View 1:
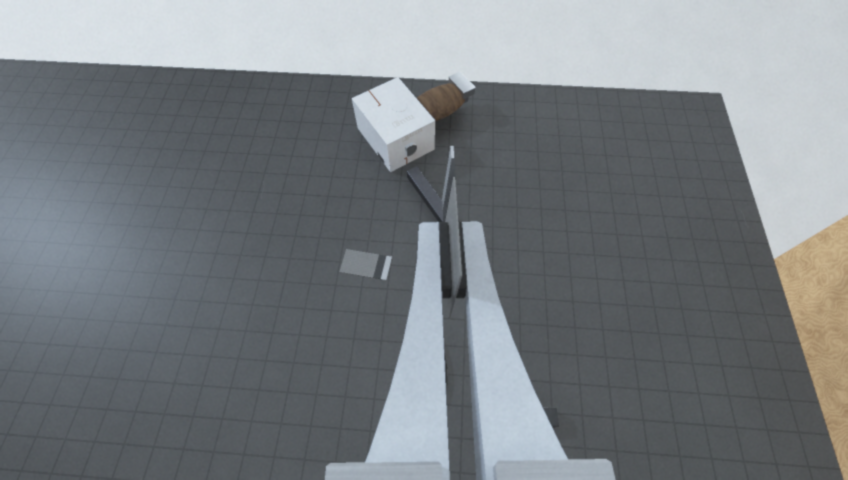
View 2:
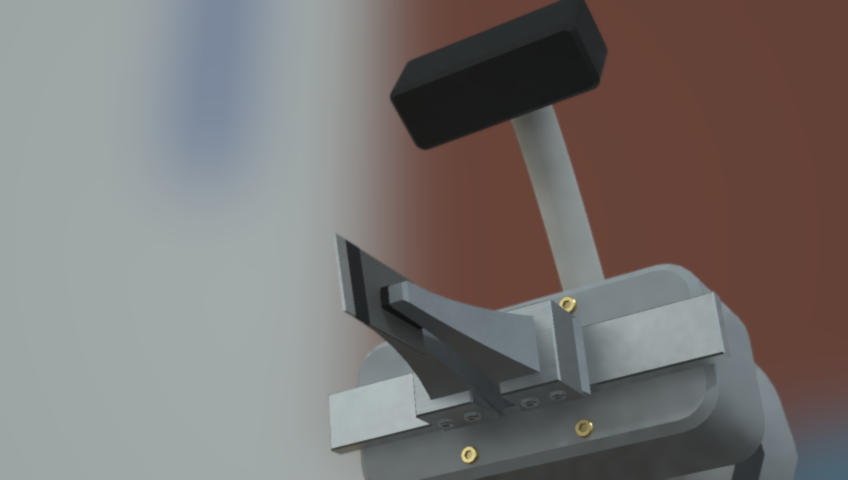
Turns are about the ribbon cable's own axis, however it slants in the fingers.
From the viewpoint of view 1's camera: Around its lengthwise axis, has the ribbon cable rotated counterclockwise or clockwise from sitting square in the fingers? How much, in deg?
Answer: 5 degrees clockwise

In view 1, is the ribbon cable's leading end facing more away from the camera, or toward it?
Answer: Away

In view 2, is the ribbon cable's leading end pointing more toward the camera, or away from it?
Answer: Toward
